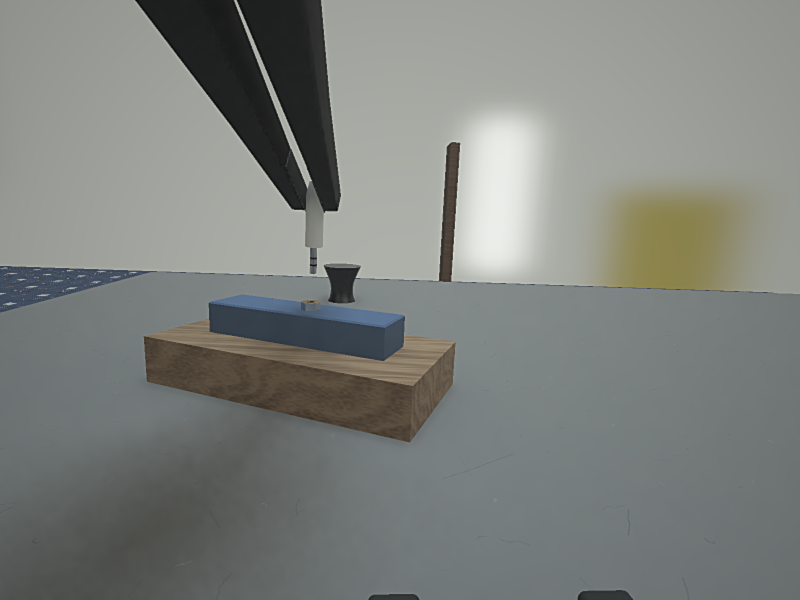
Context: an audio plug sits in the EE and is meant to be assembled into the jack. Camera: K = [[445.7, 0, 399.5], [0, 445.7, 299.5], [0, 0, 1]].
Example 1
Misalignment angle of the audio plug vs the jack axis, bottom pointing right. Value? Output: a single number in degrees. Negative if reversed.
-1.3

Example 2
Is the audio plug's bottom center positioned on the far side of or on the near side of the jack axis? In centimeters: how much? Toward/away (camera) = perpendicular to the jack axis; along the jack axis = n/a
Can't tell exactly from this view: probably between 0.2 cm to the near side and 0.9 cm to the far side. A closer look or another angle would help.

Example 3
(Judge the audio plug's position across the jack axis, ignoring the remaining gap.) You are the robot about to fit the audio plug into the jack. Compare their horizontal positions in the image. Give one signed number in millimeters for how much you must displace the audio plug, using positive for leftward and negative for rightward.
+1 mm
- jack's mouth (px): (310, 301)
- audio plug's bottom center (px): (313, 273)
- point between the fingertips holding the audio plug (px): (317, 204)
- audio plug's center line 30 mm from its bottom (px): (314, 213)
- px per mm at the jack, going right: 2.0
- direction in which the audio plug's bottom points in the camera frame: [-0.09, 0.95, 0.29]
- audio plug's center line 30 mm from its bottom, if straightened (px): (313, 213)
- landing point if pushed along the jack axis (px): (312, 300)
